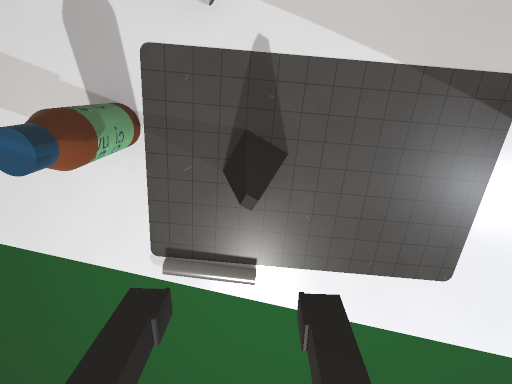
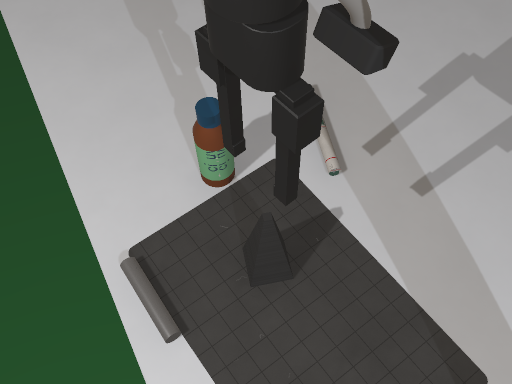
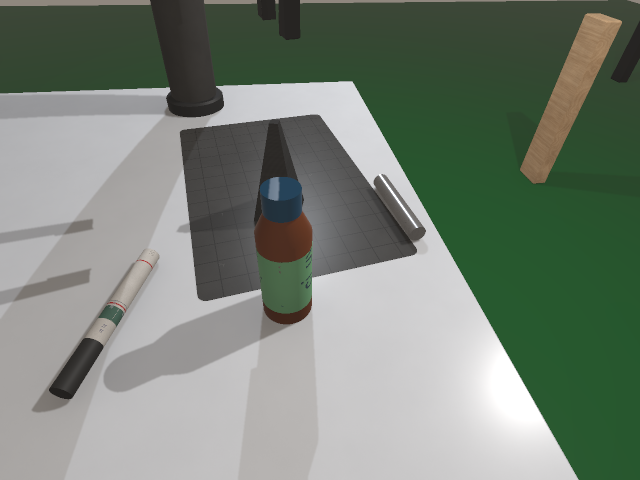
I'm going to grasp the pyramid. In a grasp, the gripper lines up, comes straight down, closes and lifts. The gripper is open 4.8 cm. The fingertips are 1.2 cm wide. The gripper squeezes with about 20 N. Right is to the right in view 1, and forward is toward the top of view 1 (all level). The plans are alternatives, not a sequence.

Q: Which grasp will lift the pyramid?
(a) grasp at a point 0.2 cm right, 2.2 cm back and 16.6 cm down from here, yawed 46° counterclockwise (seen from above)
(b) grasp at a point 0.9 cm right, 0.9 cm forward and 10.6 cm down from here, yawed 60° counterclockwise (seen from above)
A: (b)

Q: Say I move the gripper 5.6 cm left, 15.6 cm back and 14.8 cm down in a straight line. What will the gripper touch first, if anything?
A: Nothing

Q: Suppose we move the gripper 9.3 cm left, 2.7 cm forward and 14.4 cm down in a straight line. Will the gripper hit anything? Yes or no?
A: Yes

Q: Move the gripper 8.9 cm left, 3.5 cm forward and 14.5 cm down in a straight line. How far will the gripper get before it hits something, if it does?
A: About 14.2 cm
